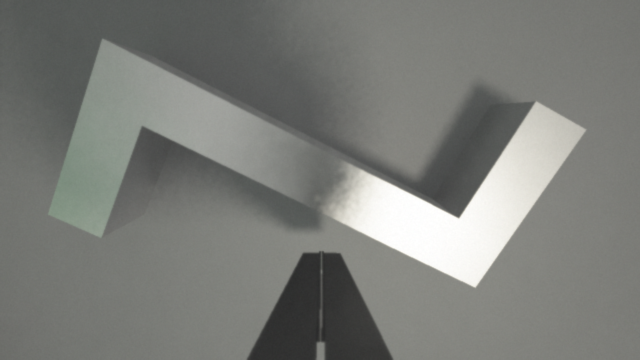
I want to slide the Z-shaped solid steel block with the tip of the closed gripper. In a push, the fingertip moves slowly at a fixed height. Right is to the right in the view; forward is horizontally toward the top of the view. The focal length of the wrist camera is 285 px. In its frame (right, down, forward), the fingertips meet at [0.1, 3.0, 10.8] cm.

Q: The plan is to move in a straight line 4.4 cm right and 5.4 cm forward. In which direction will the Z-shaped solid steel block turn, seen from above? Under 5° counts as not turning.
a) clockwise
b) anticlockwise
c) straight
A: b

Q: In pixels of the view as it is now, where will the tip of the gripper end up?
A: [452, 114]
